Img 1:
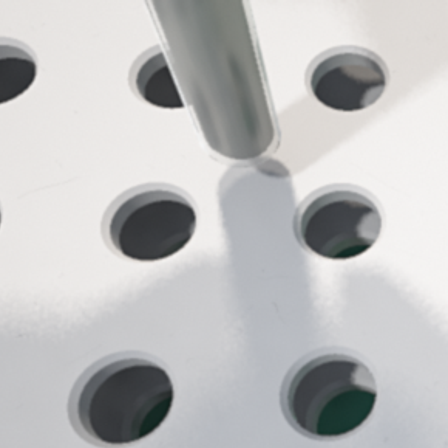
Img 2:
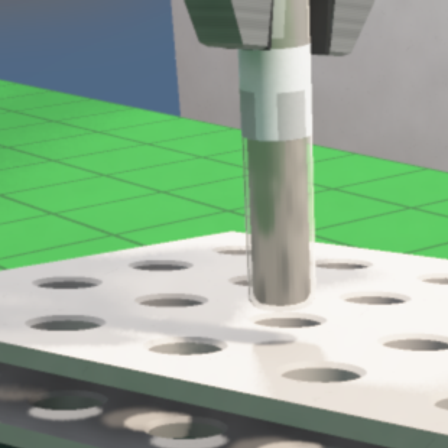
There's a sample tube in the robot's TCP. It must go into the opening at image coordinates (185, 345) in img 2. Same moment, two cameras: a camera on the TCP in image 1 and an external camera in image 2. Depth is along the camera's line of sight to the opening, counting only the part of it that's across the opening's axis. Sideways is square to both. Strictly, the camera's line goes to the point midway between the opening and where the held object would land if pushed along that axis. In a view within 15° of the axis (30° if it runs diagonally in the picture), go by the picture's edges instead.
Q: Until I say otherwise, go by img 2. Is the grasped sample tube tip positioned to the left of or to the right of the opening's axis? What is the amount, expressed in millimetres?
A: Right, 17 mm
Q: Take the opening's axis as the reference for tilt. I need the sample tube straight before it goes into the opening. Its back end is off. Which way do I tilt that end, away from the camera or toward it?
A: Away from the camera.
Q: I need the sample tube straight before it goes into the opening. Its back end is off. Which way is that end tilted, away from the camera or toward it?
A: Toward the camera.
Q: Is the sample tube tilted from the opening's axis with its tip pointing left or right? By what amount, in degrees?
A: Right, 3 degrees
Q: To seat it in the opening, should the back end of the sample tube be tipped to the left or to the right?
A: right
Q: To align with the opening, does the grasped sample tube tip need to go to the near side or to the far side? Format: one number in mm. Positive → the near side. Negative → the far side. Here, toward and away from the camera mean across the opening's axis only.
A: 4
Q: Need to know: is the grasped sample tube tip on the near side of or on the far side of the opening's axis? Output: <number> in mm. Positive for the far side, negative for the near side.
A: 4
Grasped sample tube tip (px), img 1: [241, 139]
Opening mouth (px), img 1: [339, 221]
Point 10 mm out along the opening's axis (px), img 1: [325, 185]
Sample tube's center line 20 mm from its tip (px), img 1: [208, 33]
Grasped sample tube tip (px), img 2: [282, 302]
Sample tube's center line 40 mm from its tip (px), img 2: [274, 77]
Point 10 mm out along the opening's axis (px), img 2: [185, 289]
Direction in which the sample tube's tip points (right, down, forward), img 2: [0.03, 0.93, 0.36]
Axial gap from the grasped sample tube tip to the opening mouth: 7 mm
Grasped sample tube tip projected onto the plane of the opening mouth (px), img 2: [281, 340]
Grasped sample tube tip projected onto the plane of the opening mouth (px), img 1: [256, 167]
